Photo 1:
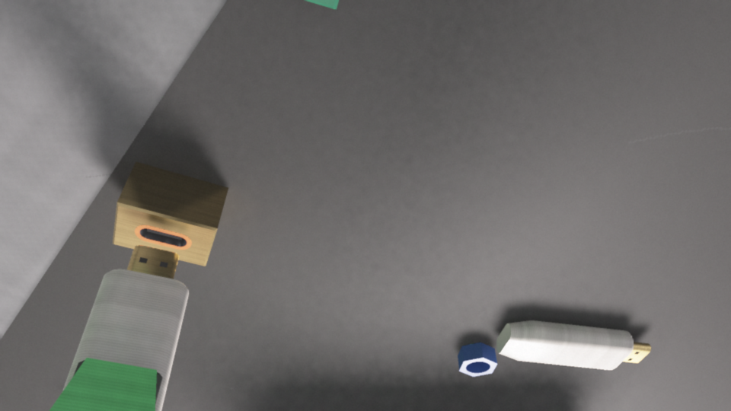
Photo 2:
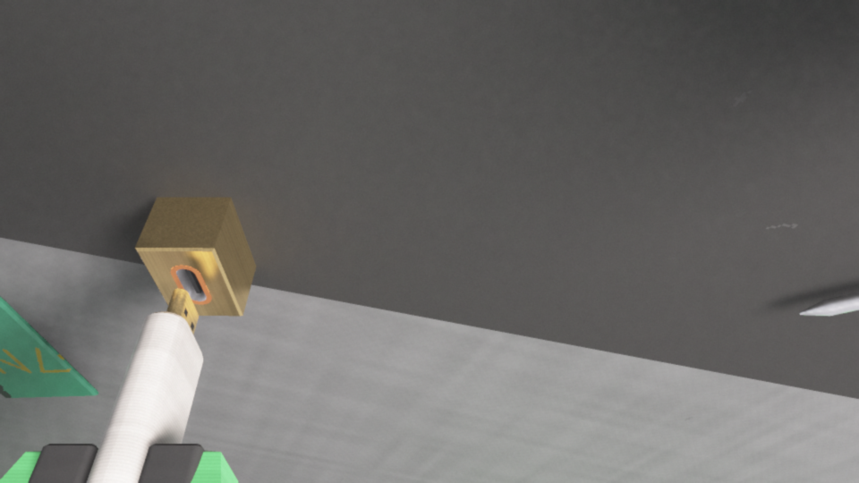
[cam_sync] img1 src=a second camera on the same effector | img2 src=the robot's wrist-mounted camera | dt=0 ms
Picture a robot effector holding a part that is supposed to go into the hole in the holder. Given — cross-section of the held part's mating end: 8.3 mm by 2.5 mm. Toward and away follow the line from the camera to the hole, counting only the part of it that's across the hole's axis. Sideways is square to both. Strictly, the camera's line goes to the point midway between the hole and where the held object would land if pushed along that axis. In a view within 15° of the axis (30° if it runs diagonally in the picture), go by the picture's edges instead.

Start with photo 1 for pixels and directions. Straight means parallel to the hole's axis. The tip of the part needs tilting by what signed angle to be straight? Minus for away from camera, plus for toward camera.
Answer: -3°
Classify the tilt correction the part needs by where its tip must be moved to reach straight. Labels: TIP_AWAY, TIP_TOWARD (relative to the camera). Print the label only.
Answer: TIP_AWAY
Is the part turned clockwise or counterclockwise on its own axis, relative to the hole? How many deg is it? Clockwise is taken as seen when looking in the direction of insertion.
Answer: 1° clockwise
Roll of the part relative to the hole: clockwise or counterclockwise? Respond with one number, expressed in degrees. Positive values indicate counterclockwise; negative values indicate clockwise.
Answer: -1
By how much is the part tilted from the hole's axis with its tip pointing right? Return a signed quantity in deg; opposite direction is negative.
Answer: -3
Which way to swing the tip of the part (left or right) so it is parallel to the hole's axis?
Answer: right
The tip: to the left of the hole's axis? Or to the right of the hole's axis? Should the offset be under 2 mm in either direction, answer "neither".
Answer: neither
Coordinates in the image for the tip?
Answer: [157, 251]
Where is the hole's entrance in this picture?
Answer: [163, 237]
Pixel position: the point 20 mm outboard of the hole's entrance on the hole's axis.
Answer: [131, 326]
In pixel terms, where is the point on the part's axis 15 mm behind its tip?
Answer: [136, 322]
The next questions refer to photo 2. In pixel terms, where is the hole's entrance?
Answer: [191, 285]
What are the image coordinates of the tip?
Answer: [186, 303]
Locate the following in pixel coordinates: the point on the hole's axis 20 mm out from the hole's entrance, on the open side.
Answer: [154, 393]
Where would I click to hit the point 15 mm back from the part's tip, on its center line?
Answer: [162, 383]
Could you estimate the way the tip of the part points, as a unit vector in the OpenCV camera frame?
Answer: [-0.02, -0.72, 0.69]
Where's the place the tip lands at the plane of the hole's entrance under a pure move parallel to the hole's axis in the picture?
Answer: [192, 286]
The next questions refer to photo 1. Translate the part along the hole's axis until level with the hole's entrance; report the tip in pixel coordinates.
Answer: [162, 237]
